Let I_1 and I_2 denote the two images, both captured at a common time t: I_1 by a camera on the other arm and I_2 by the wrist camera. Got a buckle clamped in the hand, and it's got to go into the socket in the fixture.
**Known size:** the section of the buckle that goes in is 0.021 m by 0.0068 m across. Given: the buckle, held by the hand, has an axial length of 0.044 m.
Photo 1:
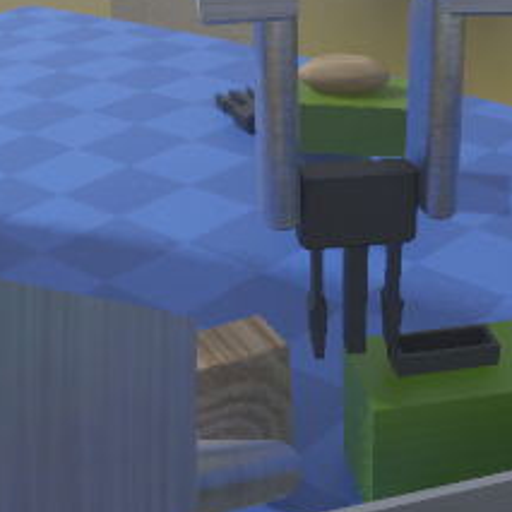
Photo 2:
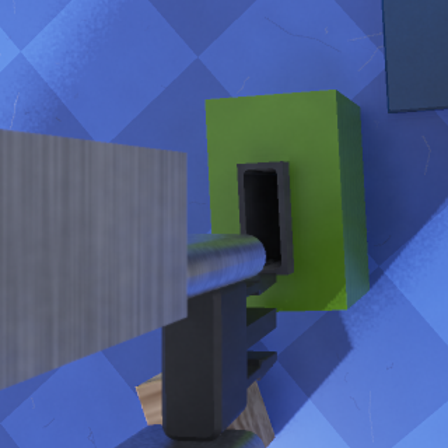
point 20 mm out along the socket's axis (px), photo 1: (448, 263)
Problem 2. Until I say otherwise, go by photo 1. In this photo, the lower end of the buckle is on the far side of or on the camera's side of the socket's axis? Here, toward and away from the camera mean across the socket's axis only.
camera's side
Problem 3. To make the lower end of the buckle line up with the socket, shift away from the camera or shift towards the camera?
away
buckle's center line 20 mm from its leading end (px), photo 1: (355, 270)
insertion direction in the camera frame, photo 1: [-0.04, 0.82, 0.58]
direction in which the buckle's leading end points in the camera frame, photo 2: [0.13, 0.00, 0.99]
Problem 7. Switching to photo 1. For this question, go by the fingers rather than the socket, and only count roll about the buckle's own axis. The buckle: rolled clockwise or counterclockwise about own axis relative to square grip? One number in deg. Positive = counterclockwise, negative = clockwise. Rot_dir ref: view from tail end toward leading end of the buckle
0.4
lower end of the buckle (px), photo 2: (261, 317)
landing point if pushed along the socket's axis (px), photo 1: (354, 348)
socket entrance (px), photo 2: (262, 219)
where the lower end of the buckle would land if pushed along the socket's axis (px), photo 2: (261, 316)
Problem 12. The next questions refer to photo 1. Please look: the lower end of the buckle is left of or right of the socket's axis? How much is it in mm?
20 mm left
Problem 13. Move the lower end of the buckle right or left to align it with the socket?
right
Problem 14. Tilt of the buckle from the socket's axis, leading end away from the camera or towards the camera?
away
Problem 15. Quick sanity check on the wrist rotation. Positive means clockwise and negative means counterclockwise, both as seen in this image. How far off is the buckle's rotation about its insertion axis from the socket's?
2.6°
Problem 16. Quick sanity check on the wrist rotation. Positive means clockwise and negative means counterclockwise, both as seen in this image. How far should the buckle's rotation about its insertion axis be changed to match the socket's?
-2.6°
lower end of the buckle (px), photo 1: (354, 347)
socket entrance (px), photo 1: (443, 340)
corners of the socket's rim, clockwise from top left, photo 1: (394, 337), (482, 326), (493, 343), (402, 354)
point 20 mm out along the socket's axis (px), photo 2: (231, 222)
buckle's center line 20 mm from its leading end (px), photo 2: (234, 334)
